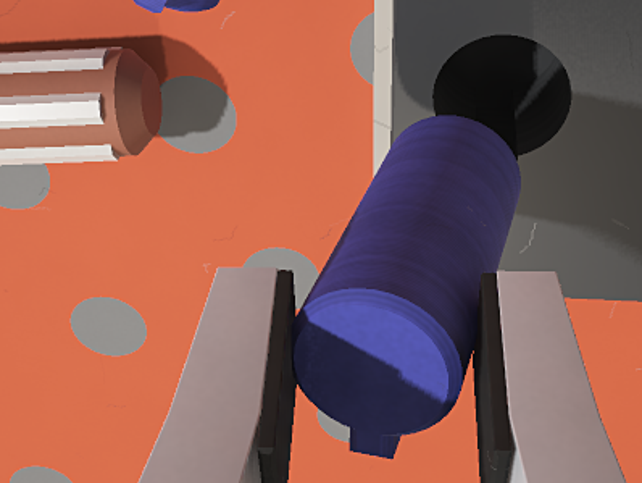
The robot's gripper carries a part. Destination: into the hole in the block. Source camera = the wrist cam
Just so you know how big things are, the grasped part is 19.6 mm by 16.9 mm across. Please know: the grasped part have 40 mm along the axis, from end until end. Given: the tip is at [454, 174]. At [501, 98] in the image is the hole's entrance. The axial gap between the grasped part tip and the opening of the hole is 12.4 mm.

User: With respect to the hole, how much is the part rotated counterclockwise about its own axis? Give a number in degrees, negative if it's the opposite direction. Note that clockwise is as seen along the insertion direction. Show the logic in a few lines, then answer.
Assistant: Across its tip, its midline runs from [396, 166] to [512, 182]
Matched to the hole, that would run from [396, 166] to [512, 182]
So it's rolled about 0°
So: 0
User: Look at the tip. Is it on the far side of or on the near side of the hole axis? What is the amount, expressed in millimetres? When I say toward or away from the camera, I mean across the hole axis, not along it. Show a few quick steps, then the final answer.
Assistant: Tip at [454, 174], hole at [501, 98]
Gap along the axis ≈ 12.4 mm
Pushed straight in, it lands at [454, 125]
Its miss has a component of 25.6 px to the far side
Scale that way ≈ 6.73 px/mm
Offset = 25.6 / 6.73 = 3.8 mm
So: far side, 3.8 mm
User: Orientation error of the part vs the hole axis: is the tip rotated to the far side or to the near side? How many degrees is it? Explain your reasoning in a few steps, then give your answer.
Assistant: Tip at [454, 174]
30 mm back along its center line: [395, 311]
If it were straight, that would be at [451, 333]
The difference has a component of 18.4 px to the near side
At about 7.8 px/mm, that's 18.4 / 7.8 = 2.4 mm
Its rear end leans asin(2.4 / 30) = 5° that way, so its tip points to the far side
So: far side, 5°
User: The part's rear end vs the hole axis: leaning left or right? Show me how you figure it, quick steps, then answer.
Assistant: Tip at [454, 174]
30 mm back along its center line: [395, 311]
If it were straight, that would be at [451, 333]
The difference has a component of 55.0 px left
At about 10.03 px/mm, that's 55.0 / 10.03 = 5.5 mm
Its rear end leans asin(5.5 / 30) = 11° that way, so its tip points right
So: left
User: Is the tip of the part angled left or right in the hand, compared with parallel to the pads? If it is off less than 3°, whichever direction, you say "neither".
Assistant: right
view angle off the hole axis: 28°
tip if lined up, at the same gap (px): [504, 146]
